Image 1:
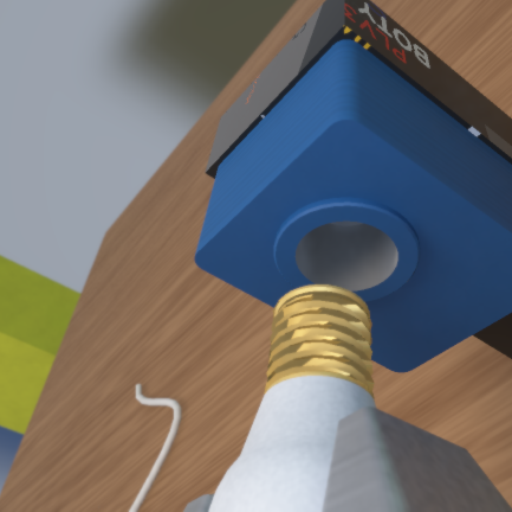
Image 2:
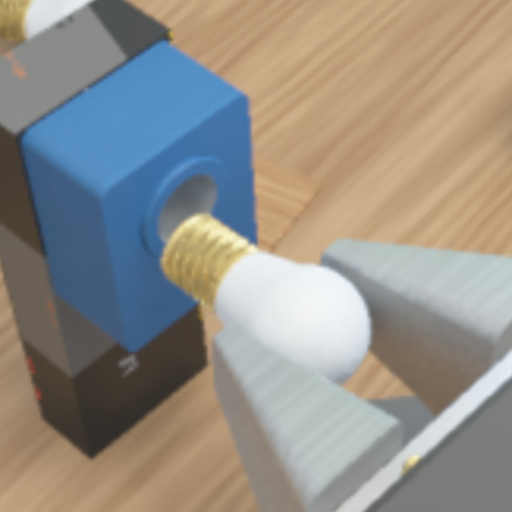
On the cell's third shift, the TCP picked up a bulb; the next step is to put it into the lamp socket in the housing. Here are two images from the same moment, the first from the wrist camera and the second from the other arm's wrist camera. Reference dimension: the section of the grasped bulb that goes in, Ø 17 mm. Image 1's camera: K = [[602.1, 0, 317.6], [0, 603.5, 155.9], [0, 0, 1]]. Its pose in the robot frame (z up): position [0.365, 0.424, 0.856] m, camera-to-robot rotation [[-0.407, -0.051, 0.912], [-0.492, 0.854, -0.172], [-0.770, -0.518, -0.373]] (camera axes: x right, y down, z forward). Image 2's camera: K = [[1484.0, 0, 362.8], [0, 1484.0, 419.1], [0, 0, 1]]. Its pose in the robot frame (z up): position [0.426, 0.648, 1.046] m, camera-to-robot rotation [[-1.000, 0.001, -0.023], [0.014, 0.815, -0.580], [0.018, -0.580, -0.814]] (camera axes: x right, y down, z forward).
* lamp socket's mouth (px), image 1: (346, 258)
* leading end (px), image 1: (322, 313)
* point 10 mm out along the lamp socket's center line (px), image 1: (346, 304)
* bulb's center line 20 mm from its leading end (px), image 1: (317, 427)
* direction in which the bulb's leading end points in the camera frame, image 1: [0.04, -0.62, 0.78]
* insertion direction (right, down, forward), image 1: [0.04, -0.62, 0.78]
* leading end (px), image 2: (188, 246)
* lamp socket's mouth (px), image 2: (187, 209)
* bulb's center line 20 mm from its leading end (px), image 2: (253, 293)
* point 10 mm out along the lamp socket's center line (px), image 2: (219, 232)
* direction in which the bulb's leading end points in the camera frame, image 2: [-0.74, -0.55, 0.38]
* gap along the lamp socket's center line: 7.4 mm
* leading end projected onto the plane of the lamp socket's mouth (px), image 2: (164, 229)
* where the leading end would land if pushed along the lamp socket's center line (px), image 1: (323, 279)

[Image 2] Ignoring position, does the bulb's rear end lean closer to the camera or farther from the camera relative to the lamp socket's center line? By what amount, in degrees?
0°

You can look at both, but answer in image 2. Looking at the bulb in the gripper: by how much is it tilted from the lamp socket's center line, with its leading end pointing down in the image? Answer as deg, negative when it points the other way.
0

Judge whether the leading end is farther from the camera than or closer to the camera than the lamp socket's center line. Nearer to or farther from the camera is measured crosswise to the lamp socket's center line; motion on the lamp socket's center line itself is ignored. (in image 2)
closer

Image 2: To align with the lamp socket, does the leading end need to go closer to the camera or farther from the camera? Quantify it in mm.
3.0 mm farther
